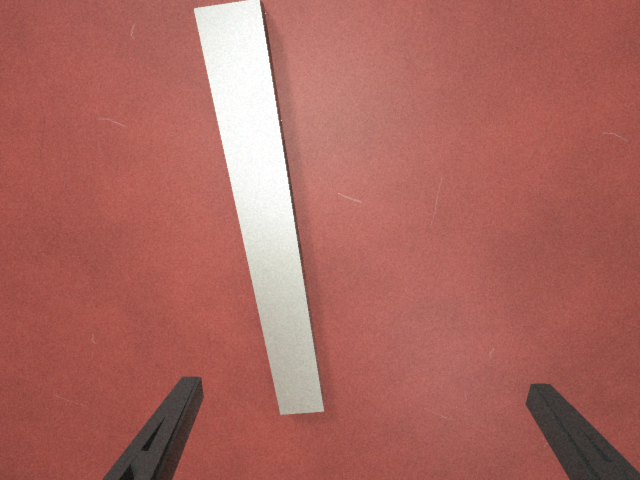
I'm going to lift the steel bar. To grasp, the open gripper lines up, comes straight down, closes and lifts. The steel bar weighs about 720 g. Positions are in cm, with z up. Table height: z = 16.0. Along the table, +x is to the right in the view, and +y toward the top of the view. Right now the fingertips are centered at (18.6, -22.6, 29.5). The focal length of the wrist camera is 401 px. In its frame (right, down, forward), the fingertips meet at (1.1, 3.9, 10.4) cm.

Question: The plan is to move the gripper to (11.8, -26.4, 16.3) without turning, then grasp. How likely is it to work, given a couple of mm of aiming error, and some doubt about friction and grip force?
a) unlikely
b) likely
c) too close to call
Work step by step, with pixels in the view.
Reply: Open fingertips: (160, 275) and (300, 277)
Their height above the table: 0.3 cm
Way in: a finger hits the steel bar at (299, 290).
Answer: a

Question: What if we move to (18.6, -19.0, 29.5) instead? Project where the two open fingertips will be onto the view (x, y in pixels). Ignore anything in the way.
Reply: (184, 261) and (560, 267)

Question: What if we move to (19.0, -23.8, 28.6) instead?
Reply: (228, 396) and (518, 402)

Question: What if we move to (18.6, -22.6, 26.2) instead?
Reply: (231, 316) and (482, 320)

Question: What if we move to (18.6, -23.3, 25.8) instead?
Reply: (235, 325) and (476, 329)

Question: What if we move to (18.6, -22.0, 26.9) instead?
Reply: (224, 312) and (494, 317)

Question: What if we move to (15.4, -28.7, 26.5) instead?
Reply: (161, 451) and (377, 456)

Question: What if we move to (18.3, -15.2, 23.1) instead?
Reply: (222, 74) and (475, 76)
